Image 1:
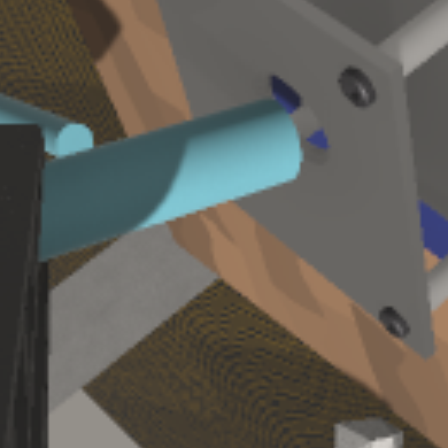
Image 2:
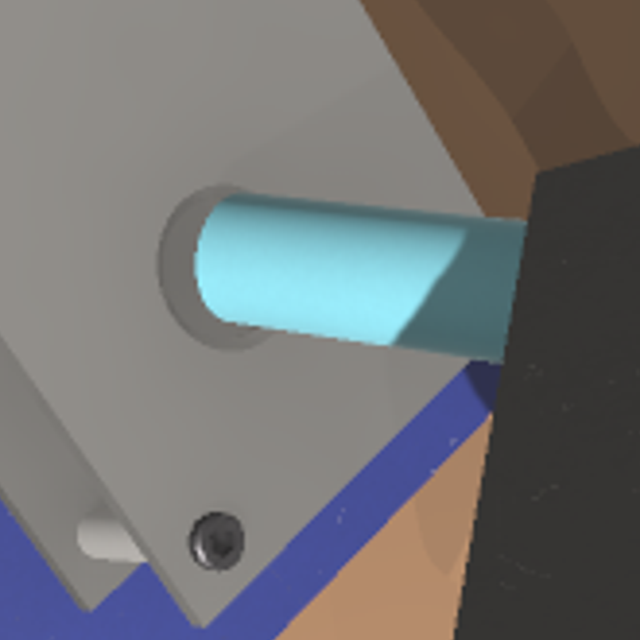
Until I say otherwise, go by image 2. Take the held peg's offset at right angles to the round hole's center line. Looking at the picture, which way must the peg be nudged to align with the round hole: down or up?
Down
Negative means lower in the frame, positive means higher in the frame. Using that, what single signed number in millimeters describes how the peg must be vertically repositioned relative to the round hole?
-1 mm
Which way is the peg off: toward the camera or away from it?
Toward the camera, 1 mm.
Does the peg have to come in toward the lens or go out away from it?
out
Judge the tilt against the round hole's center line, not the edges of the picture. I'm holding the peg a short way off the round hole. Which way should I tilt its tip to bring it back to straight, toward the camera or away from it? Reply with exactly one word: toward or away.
away
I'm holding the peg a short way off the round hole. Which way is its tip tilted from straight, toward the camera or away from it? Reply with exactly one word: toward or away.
toward
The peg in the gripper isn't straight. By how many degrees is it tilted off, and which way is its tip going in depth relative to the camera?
16°, tip toward the camera
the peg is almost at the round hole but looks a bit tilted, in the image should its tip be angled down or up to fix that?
its tip should be angled down.
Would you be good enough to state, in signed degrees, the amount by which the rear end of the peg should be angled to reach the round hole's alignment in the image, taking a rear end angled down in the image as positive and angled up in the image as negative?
-12°
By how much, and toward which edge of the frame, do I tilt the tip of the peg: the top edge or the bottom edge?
12° toward the bottom edge
